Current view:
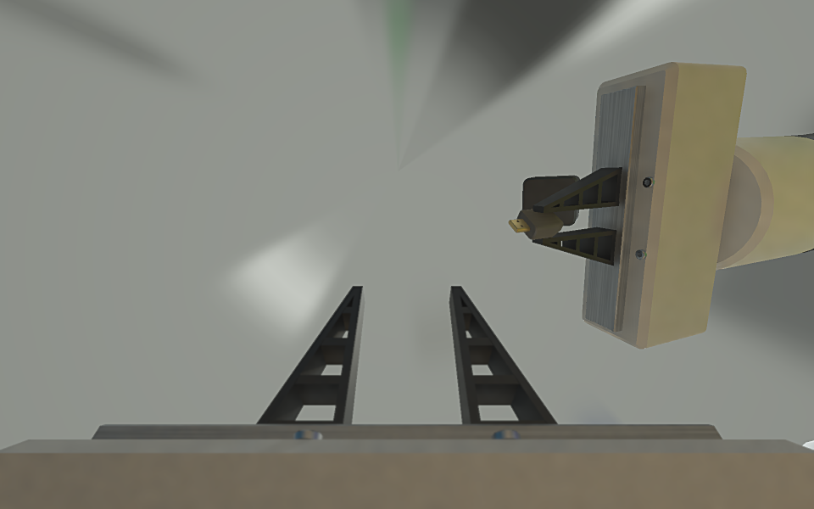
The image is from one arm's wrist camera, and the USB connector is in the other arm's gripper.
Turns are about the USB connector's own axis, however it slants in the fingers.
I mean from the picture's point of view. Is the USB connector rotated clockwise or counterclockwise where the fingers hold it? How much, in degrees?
30 degrees clockwise
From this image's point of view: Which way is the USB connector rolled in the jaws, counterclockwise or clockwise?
clockwise
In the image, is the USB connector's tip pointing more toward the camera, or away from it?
toward
